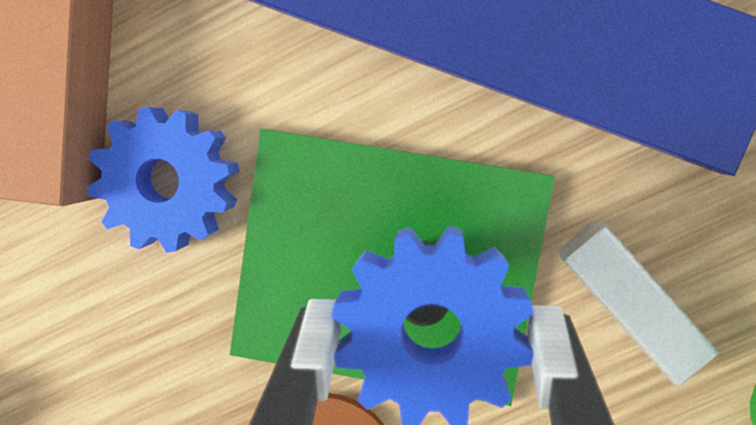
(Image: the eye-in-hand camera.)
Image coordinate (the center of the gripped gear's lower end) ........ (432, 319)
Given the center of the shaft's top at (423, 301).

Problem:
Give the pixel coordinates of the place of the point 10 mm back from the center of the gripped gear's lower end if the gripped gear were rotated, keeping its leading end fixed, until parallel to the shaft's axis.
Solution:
(432, 331)

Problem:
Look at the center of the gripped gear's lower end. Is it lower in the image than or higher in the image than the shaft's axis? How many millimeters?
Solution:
lower, 3.7 mm

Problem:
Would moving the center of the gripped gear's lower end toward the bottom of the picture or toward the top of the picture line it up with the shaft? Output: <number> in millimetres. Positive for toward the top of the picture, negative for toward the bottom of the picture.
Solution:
3.7

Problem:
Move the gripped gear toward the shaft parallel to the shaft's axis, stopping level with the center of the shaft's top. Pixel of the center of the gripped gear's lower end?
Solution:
(432, 317)

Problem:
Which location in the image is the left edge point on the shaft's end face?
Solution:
(402, 301)

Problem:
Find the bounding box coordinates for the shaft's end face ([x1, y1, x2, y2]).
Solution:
[402, 280, 444, 322]

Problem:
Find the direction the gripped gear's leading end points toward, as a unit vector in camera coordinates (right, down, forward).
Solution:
[0.08, -0.12, 0.99]
